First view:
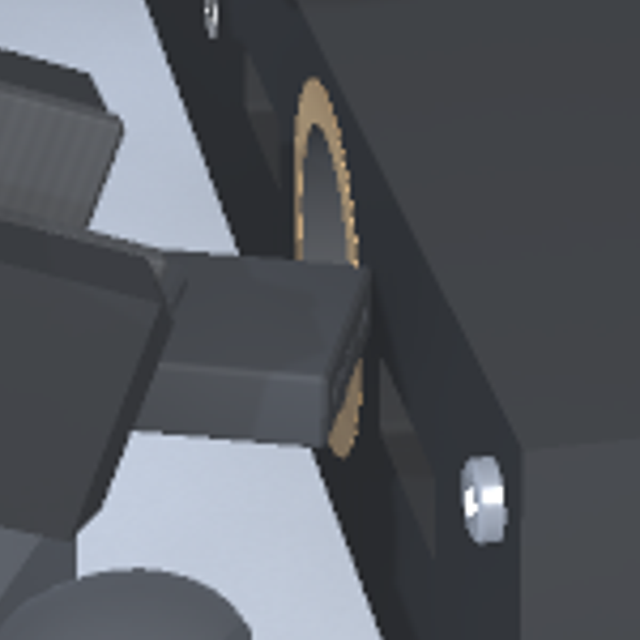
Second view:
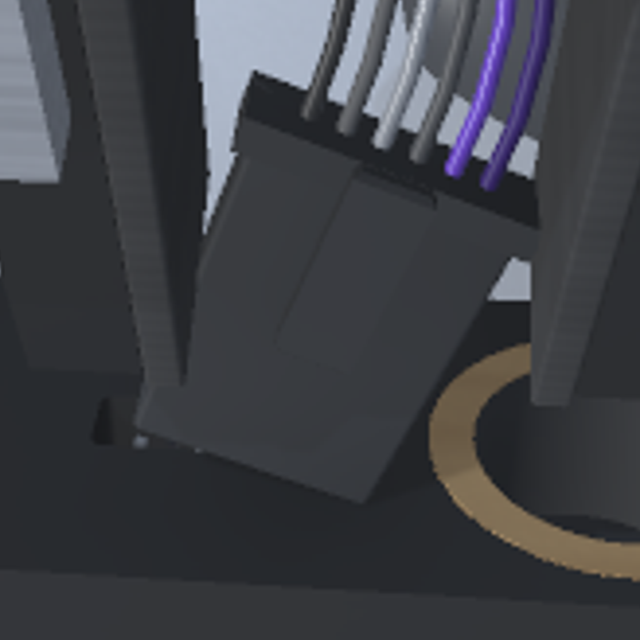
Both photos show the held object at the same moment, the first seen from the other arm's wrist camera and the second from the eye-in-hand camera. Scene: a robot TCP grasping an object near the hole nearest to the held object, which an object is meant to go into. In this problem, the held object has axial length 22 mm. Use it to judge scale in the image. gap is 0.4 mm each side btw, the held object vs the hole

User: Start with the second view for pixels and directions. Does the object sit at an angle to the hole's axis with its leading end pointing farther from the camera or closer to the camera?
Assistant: farther
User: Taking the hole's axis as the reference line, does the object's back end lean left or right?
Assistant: right
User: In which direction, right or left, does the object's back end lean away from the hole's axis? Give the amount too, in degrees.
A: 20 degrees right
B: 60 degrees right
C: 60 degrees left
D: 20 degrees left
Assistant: A
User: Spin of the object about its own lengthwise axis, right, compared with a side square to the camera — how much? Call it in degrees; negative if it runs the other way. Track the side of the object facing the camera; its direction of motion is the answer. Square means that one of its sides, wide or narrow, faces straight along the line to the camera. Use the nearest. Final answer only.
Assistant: +12
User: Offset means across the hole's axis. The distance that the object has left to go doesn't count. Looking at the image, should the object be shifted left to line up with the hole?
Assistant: Yes
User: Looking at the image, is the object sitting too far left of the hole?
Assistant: No
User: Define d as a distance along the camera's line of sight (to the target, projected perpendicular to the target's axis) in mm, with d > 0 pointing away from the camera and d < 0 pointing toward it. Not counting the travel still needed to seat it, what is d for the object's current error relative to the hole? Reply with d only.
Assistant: -5.4
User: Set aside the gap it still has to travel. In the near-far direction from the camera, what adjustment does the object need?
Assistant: Move it farther from the camera.
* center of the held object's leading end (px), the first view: [350, 354]
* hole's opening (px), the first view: [406, 454]
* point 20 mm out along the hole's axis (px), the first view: [50, 492]
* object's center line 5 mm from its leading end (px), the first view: [263, 347]
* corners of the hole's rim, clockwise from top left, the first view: [380, 352], [435, 479], [435, 564], [380, 432]
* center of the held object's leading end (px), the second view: [253, 445]
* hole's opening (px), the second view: [215, 425]
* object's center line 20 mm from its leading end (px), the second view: [385, 179]
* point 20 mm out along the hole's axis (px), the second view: [209, 143]
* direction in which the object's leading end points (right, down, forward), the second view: [-0.35, 0.66, 0.67]
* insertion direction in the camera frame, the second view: [-0.01, 0.74, 0.67]
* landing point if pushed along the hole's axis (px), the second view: [253, 479]
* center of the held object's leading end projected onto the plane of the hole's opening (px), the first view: [396, 350]
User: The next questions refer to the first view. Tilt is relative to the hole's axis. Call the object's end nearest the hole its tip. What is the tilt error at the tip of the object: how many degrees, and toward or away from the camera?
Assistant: 17° toward the camera
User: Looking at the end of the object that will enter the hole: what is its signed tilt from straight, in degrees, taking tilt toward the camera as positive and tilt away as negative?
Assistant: 17°
